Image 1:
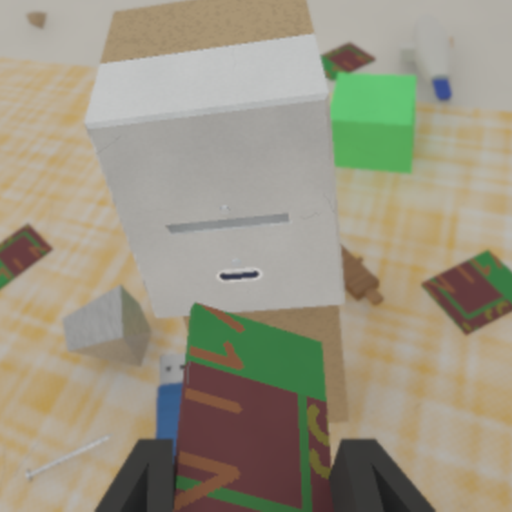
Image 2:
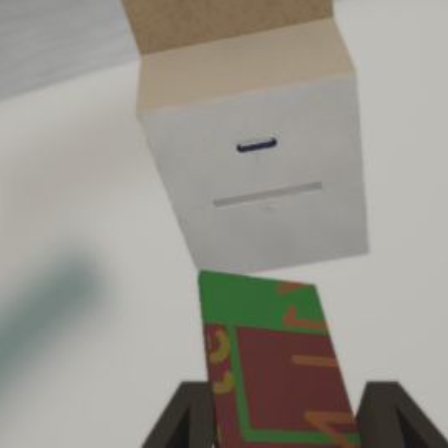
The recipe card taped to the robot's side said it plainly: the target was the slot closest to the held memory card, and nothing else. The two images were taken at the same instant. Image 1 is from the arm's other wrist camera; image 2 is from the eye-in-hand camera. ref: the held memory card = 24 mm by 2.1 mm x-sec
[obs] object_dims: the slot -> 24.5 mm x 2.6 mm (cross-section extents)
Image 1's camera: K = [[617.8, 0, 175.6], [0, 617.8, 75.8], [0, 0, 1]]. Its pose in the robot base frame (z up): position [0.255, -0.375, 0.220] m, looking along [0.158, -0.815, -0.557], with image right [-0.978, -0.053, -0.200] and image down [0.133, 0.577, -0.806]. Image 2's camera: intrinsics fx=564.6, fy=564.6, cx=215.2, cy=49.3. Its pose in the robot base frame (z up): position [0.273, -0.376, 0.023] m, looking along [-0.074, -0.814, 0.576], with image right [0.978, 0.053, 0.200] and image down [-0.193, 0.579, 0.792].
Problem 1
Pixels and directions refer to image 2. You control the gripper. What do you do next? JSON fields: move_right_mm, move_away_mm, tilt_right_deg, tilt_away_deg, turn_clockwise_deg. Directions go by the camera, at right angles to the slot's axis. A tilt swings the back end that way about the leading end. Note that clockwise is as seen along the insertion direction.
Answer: {"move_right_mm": 4.6, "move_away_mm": 1.8, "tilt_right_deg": -4, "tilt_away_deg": 2, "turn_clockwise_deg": -32}
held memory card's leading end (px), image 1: [256, 324]
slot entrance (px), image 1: [227, 224]
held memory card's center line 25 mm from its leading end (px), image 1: [254, 486]
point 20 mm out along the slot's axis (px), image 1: [229, 312]
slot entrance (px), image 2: [267, 195]
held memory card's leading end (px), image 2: [257, 279]
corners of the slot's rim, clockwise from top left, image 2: [213, 201], [321, 182], [322, 189], [215, 208]
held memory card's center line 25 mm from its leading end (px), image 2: [286, 422]
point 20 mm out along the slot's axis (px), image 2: [281, 276]
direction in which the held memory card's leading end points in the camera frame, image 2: [-0.11, -0.55, 0.83]
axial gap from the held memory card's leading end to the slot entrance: 21 mm
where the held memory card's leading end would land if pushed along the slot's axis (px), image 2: [246, 192]
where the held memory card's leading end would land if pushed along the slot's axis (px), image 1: [251, 229]
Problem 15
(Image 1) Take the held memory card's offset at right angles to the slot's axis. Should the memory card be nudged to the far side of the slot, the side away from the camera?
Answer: No
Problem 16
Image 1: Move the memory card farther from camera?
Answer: No
